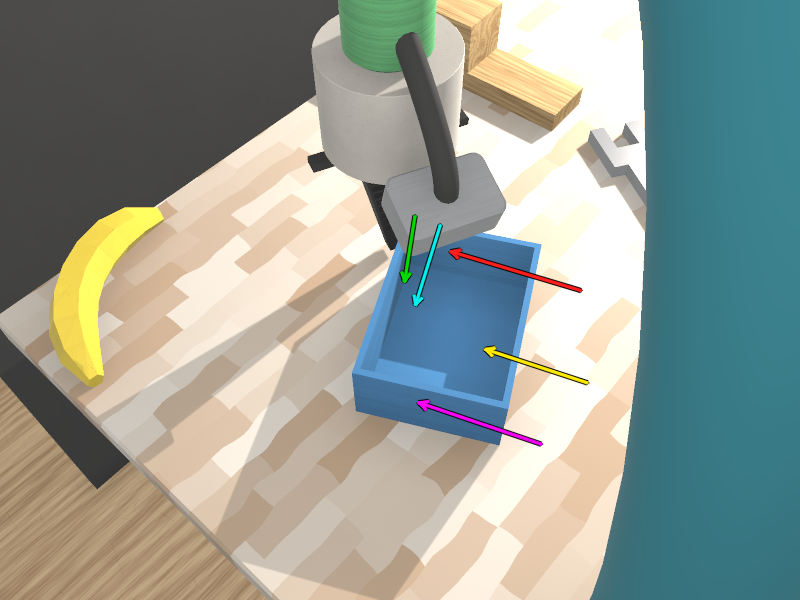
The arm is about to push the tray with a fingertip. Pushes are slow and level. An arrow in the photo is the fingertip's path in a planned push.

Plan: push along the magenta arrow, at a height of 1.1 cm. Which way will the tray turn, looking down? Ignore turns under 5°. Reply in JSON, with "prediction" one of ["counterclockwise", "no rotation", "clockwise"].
{"prediction": "clockwise"}
